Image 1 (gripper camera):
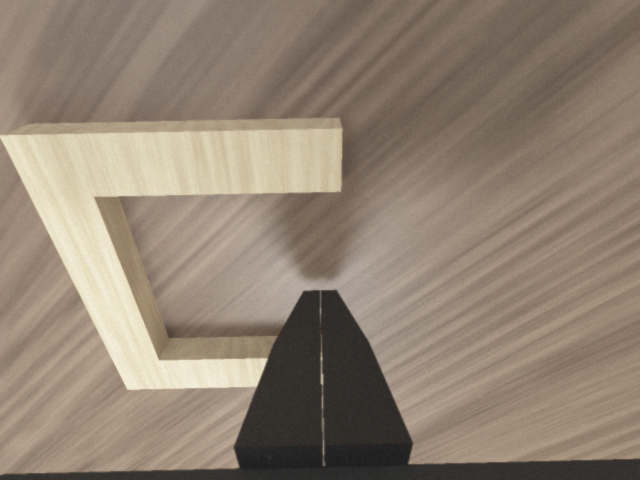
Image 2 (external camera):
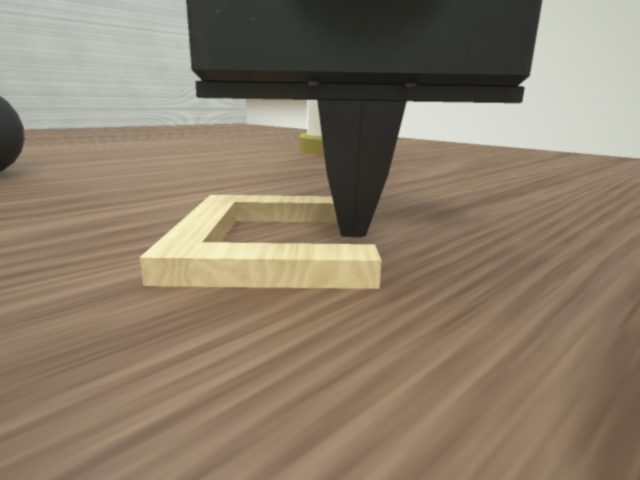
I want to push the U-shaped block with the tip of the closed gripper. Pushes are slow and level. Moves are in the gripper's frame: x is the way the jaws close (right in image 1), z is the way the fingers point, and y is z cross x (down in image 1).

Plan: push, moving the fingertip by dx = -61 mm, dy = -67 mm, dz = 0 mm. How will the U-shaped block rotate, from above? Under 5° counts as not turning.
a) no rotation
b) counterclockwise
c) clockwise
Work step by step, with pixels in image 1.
The push goes from (320, 295) to (37, 69).
In image 1, it goes mostly left.
The center of mass is at (184, 280).
The push's line passes above the center of mass.
Pushing left, above the center of mass, turns it counterclockwise.
Answer: b

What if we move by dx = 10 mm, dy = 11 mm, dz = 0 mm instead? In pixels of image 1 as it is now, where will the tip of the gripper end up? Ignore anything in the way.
(350, 319)
